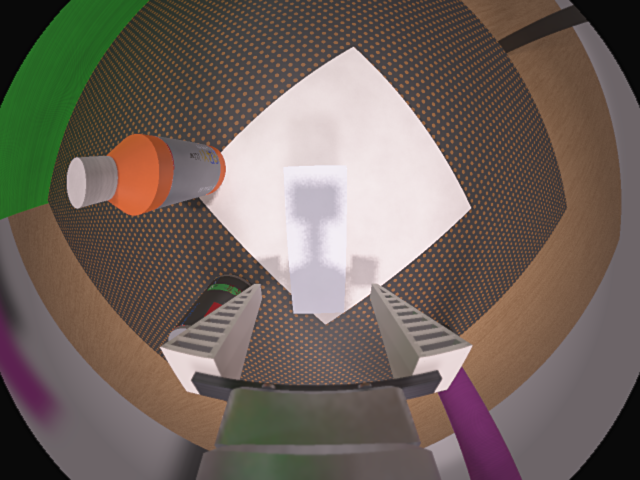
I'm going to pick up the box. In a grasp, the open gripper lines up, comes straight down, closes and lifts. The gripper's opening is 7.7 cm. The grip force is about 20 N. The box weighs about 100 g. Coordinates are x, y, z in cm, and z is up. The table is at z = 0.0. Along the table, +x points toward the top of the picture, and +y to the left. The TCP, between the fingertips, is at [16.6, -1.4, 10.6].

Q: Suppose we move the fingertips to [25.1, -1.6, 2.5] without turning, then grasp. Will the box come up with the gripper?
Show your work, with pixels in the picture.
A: Open fingertips: [277, 167] and [357, 167]
Their height above the table: 2.5 cm
Way in: clear.
The fingers overlap it by 3.4 cm from their tips.
Width at the pads: 4.9 cm
Once gripped, the pads press on it head-on.
Weight: about 100 g
Center of mass: [316, 237], 6.8 cm horizontally from the middle of where it's gripped
The pads can hold that.
Answer: Yes.

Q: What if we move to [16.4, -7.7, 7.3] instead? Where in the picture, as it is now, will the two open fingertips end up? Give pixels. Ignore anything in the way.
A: [345, 273] and [427, 270]

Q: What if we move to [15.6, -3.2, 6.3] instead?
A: [293, 276] and [378, 275]

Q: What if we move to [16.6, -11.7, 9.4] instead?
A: [400, 281] and [473, 275]

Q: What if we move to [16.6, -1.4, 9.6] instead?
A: [264, 284] and [367, 283]

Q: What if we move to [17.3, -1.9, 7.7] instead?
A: [275, 264] and [370, 264]

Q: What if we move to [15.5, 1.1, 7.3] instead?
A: [244, 281] and [332, 282]

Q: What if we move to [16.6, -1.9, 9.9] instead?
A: [269, 286] and [375, 286]

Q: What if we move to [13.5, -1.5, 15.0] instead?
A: [256, 367] and [381, 366]
